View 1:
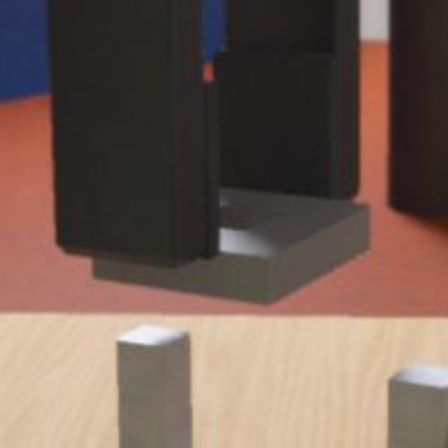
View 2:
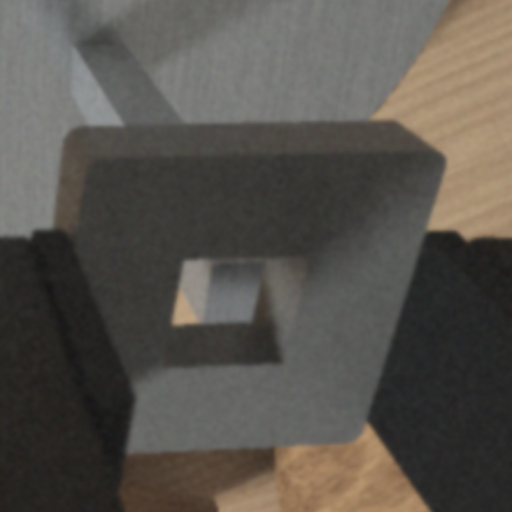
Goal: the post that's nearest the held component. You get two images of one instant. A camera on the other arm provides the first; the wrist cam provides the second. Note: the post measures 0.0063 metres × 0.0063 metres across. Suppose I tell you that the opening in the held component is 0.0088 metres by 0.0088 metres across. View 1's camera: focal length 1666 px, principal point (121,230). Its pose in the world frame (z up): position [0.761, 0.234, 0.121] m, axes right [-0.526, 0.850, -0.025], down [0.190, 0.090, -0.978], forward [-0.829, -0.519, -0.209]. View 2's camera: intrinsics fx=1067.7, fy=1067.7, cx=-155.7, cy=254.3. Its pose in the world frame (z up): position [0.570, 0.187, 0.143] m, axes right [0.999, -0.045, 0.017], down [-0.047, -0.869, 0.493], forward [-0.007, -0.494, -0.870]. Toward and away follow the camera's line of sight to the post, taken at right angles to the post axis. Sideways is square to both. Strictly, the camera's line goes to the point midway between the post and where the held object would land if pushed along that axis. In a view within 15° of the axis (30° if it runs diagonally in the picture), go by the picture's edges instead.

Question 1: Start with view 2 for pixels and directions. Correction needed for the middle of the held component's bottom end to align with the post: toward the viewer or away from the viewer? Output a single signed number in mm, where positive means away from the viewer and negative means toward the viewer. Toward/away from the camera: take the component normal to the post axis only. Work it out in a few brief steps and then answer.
View 2: leading end at (205,273), post at (244,294)
View 1: leading end at (233,264), post at (153,335)
Let g be the gap along the axis, d the offset away from view 2's camera, and s the offset to the right in view 2
s ≈ -1.6 mm
In view 2 it looks -2.7 mm out along the axis: 0.61 g + 0.79 d + 0.01 s = -2.7
In view 1 it looks 8.0 mm out along the axis: 0.96 g - 0.01 d - 0.27 s = 8.0
Solving: g = 7.8 mm, d = -9.4 mm
Answer: 9.4
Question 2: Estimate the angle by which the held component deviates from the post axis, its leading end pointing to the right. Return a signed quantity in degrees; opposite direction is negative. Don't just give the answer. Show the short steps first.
Leading end at (205,273)
10 mm back along its center line: (262,350)
If it were straight, that would be at (253,351)
The difference has a component of 8.5 px to the right
At about 15.89 px/mm, that's 8.5 / 15.89 = 0.5 mm
Its tail end leans asin(0.5 / 10) = 3° that way, so its leading end points to the left
Answer: -3
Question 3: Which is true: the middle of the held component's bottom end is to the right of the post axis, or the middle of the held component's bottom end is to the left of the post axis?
Left
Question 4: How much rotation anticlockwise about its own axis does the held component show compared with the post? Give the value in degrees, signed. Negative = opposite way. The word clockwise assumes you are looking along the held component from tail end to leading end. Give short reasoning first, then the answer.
Across its leading end, its midline runs from (45,278) to (362,268)
Matched to the post, that would run from (44,286) to (364,260)
So it's rolled about 3° clockwise
Answer: -3
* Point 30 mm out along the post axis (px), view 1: (147,76)
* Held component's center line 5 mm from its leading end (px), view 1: (231,222)
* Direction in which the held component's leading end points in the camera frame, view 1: [0.05, 0.96, 0.26]
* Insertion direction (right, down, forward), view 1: [0.02, 0.98, 0.21]
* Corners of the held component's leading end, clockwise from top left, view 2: (63,124), (405,117), (324,398), (29,410)
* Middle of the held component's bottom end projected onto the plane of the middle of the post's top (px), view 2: (175,224)
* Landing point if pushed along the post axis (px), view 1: (234,329)
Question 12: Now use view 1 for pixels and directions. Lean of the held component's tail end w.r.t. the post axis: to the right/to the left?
Left
